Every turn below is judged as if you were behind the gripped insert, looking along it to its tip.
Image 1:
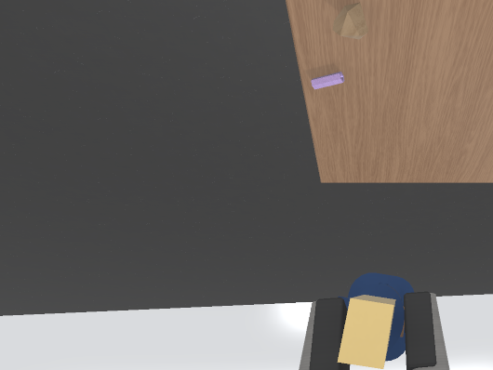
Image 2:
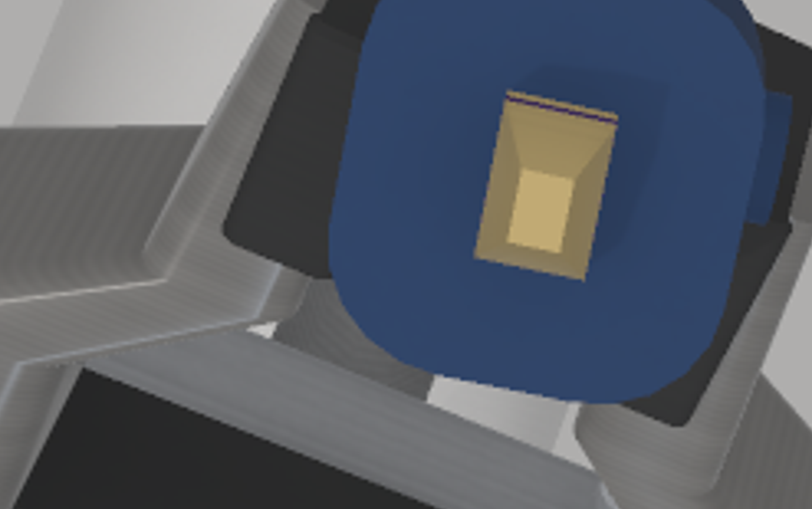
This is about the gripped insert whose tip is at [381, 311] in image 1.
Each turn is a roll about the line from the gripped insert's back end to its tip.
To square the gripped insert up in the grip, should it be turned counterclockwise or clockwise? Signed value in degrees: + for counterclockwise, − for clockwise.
12

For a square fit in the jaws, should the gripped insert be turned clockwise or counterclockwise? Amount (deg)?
Counterclockwise, 12°
